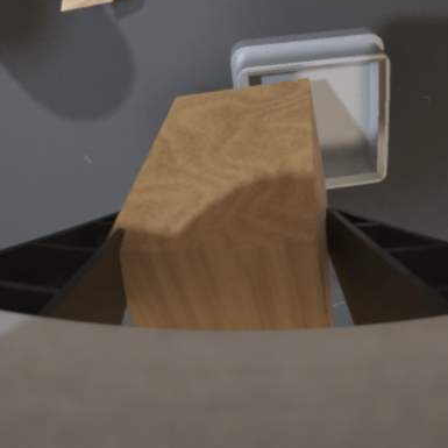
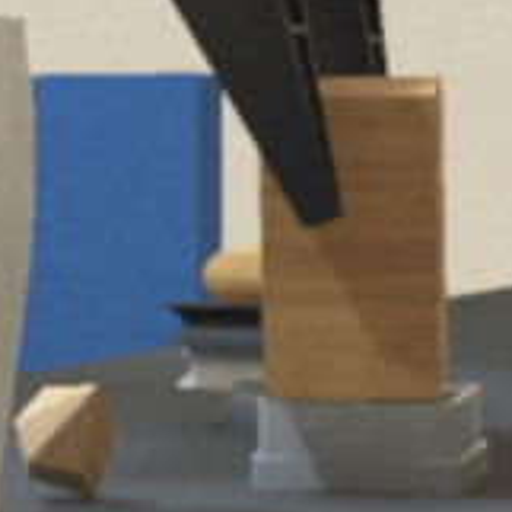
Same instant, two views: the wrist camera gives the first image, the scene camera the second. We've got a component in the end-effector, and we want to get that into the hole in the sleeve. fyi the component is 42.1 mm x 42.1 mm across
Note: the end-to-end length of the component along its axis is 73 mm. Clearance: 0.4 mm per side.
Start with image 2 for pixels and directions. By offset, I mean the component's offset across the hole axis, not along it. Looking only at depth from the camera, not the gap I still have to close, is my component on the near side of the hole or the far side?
It's on the near side.
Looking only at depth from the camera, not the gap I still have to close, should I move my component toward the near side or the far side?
Toward the far side.
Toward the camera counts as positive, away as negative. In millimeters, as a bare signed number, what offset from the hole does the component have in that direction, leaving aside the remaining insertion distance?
21.5
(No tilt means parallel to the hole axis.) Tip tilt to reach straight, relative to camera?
7.2° toward the camera.
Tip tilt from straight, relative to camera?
7.2° away from the camera.
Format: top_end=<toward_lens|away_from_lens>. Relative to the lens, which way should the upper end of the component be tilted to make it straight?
top_end=away_from_lens
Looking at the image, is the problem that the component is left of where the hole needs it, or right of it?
It's left of it.
